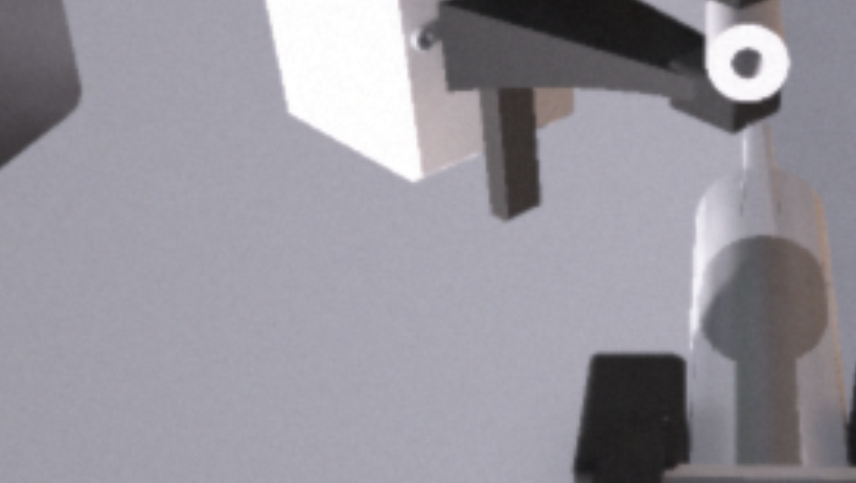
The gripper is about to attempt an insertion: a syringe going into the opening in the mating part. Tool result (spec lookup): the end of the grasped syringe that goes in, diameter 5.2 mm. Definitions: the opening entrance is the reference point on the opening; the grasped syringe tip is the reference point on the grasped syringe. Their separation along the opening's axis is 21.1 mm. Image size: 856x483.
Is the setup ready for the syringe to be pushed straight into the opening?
Not yet. Move the syringe 1 mm left and 2 mm closer to the camera. Then slide it straight in.
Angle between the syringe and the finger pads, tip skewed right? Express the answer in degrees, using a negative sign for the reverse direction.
0
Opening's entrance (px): [747, 63]
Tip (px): [758, 133]
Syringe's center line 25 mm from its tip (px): [761, 228]
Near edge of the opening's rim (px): [746, 47]
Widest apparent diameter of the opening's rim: 34 px
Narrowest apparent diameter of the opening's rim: 32 px
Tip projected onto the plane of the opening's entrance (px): [753, 73]
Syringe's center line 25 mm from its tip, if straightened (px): [765, 222]
